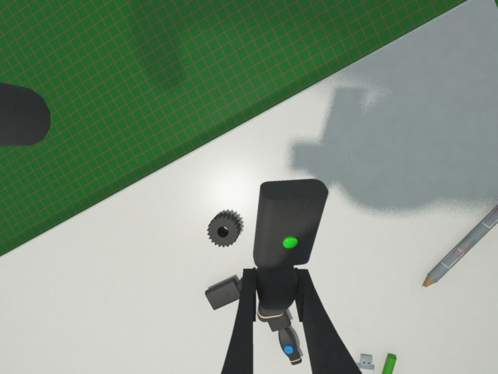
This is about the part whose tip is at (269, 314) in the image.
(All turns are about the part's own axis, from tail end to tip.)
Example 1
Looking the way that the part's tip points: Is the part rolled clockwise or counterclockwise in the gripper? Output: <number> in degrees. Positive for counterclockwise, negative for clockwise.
+11
